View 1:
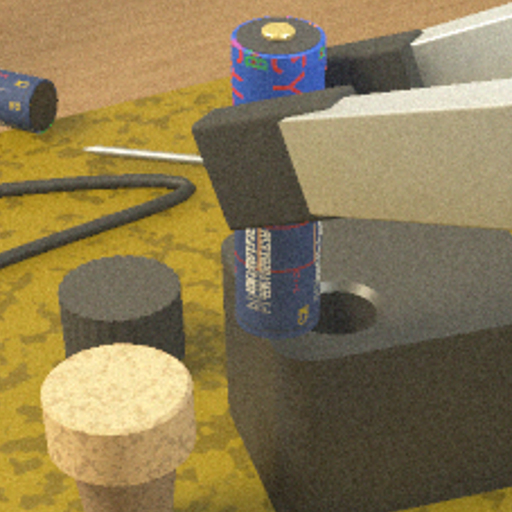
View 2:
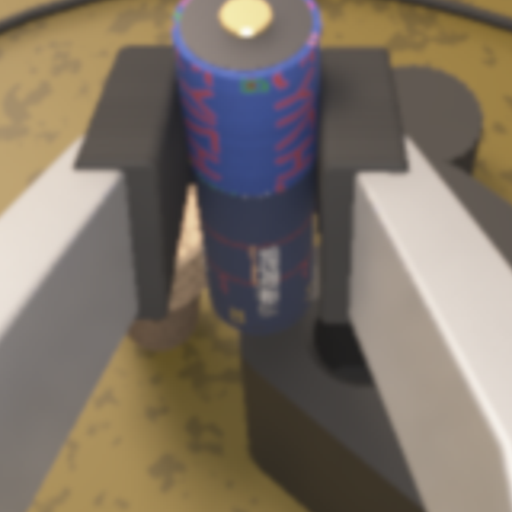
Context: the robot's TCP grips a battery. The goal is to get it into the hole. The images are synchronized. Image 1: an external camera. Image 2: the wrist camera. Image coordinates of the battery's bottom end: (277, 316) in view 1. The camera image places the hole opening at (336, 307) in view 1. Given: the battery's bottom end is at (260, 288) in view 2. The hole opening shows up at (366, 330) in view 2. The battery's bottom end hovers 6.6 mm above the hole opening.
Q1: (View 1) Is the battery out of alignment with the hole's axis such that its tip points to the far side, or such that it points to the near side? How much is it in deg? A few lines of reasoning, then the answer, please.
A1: If it were straight, the battery would be seen about 56° from end-on
It's seen about 56° from end-on
Its rear end leans 56 - 56 = 0°
=> 0°
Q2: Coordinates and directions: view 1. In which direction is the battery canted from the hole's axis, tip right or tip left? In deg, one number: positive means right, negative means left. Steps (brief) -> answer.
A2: Tip at (277, 316)
50 mm back along its center line: (278, 107)
If it were straight, that would be at (272, 105)
The difference has a component of 5.4 px right
At about 5.05 px/mm, that's 5.4 / 5.05 = 1.1 mm
Its rear end leans asin(1.1 / 50) = 1° that way, so its tip points left
=> -1
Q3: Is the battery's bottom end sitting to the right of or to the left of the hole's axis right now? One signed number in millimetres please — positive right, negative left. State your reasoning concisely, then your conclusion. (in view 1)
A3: Tip at (277, 316), hole at (336, 307)
Gap along the axis ≈ 6.6 mm
Pushed straight in, it lands at (278, 341)
Its miss has a component of 58.5 px left
Scale that way ≈ 4.45 px/mm
Offset = 58.5 / 4.45 = 13.1 mm
=> -13.1
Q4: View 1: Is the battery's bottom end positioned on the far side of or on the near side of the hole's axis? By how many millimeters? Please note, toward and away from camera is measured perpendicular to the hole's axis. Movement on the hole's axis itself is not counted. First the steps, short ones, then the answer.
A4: View 1: tip at (277, 316), hole at (336, 307)
View 2: tip at (260, 288), hole at (366, 330)
Let g be the gap along the axis, d the offset away from view 1's camera, and s the offset to the right in view 1
s ≈ -13.2 mm
In view 1 it looks -2.1 mm out along the axis: 0.84 g + 0.55 d + 0.01 s = -2.1
In view 2 it looks -19.0 mm across the axis (right is positive): 0.79 d + 0.62 s = -19.0
Solving: g = 6.6 mm, d = -13.7 mm
=> 13.7 mm to the near side
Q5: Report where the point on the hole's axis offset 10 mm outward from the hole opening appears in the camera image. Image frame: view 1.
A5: (336, 269)
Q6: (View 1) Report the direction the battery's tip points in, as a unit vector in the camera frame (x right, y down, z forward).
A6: [-0.01, 0.76, 0.65]
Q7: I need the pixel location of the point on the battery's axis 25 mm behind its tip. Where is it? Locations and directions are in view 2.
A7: (256, 206)
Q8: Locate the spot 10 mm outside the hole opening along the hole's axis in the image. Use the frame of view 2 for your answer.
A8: (369, 301)
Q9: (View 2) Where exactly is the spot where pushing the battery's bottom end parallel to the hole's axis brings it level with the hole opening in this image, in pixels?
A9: (261, 308)
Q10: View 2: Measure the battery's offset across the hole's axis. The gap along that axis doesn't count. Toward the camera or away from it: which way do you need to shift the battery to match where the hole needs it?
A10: Toward
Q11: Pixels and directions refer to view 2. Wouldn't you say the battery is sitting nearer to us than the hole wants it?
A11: No
